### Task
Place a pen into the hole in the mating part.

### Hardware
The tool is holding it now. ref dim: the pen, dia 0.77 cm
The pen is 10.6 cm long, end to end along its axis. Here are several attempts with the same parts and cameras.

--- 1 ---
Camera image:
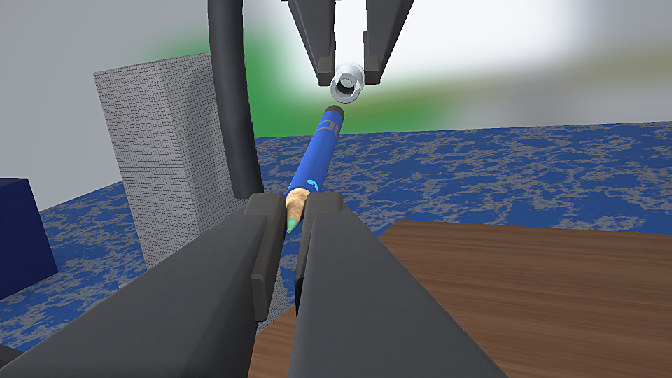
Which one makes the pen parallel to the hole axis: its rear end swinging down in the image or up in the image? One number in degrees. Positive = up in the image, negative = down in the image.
0
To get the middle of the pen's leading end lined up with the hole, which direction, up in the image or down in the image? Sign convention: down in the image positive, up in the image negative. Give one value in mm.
0
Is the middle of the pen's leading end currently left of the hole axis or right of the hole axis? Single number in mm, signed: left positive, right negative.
0
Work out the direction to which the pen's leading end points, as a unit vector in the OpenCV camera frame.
[0.09, -0.35, 0.93]
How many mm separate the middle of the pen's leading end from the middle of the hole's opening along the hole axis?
Unclear when looking along the axis: about 48 to 76 mm. A look from the side would settle it.

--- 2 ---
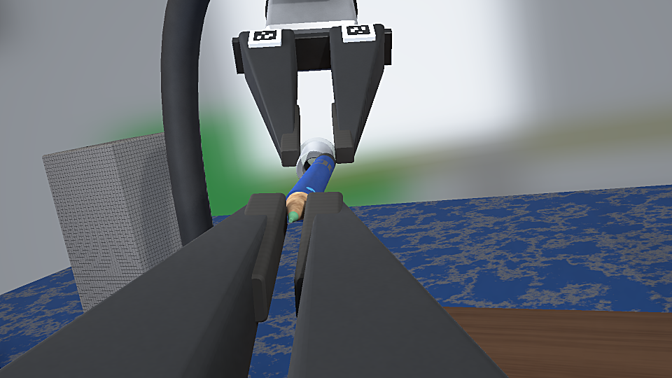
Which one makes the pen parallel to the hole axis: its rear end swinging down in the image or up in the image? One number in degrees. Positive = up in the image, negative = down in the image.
-4
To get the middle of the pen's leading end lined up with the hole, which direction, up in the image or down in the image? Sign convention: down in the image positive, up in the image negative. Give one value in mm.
3
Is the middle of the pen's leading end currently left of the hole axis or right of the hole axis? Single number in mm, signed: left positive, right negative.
-5
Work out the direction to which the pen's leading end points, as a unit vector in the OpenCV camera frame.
[0.05, -0.16, 0.99]
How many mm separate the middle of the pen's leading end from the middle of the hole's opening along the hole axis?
Unclear when looking along the axis: about 0 to 19 mm. A look from the side would settle it.

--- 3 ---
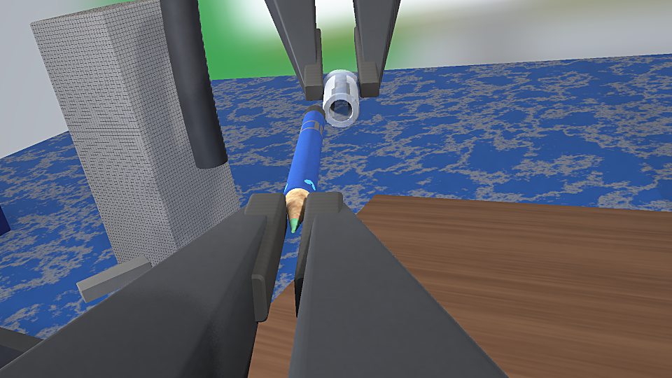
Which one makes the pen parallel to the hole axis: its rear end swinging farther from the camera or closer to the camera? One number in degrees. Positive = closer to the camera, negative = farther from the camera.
-6
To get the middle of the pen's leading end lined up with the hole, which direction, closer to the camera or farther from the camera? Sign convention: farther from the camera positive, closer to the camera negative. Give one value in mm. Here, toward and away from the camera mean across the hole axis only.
-1
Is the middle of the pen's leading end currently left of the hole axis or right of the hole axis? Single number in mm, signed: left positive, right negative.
10
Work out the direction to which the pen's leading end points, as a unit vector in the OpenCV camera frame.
[0.01, -0.35, 0.94]
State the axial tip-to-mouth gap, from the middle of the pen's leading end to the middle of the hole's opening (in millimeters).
2 mm

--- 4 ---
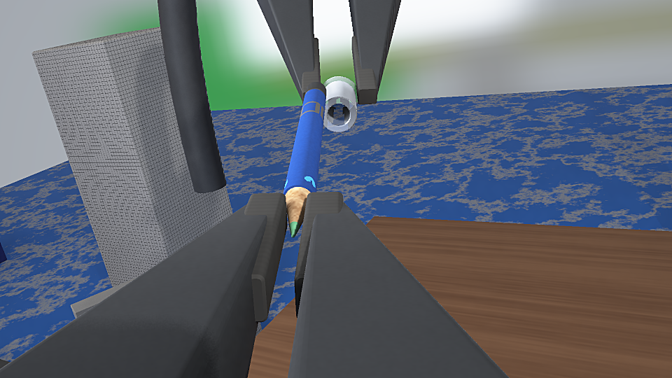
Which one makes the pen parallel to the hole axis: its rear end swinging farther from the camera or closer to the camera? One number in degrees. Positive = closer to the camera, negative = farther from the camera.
2
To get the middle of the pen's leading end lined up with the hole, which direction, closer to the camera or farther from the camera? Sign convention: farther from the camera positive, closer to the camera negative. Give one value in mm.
9
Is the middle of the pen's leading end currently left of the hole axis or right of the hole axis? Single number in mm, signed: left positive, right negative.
9
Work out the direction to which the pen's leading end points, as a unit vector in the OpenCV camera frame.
[0.01, -0.43, 0.90]
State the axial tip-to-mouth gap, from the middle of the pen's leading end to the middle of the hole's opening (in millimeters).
1 mm

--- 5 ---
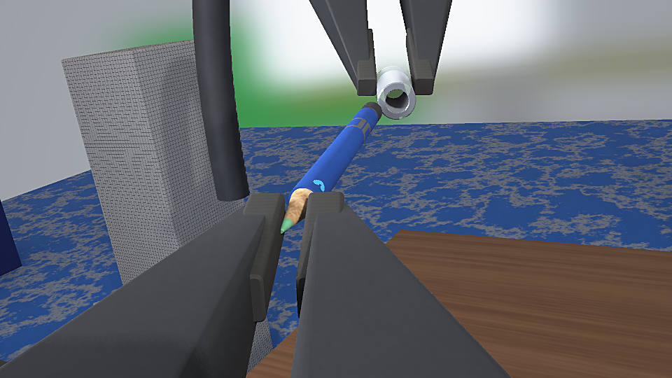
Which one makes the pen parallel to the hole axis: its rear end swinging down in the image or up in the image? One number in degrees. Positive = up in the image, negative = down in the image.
0
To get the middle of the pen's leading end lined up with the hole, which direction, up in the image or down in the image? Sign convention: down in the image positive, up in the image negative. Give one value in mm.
-4
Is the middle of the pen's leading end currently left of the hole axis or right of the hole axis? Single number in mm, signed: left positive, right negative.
9
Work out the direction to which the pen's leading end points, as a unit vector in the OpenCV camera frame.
[0.23, -0.35, 0.91]
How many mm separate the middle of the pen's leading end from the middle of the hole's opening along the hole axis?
Unclear when looking along the axis: about 0 to 19 mm. A look from the side would settle it.

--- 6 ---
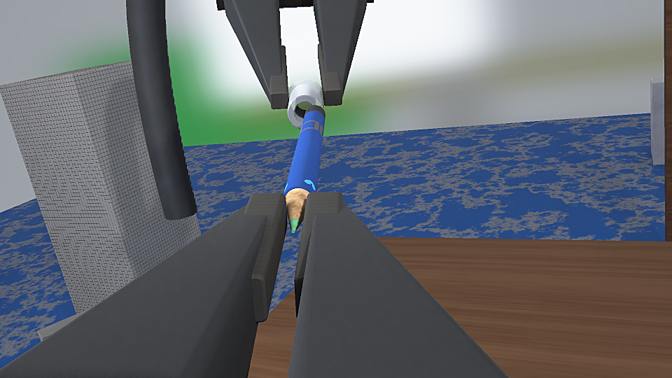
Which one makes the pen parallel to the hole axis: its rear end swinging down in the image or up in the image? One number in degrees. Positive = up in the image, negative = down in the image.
0
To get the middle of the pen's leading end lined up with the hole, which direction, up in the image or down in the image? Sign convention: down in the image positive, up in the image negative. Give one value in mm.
2
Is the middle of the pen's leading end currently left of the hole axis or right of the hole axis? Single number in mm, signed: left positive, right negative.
-4
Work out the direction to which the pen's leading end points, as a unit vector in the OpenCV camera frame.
[0.01, -0.35, 0.94]
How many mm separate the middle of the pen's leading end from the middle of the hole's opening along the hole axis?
Unclear when looking along the axis: about 6 to 30 mm. A look from the side would settle it.

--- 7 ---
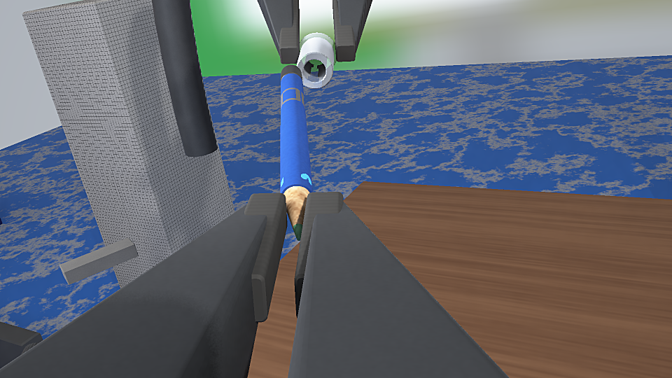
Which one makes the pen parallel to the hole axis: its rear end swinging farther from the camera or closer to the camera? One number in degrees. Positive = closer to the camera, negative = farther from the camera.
2
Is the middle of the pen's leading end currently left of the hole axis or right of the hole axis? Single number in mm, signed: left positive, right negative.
8
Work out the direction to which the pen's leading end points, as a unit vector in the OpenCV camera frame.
[-0.08, -0.49, 0.87]
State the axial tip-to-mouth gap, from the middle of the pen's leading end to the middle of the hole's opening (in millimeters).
7 mm
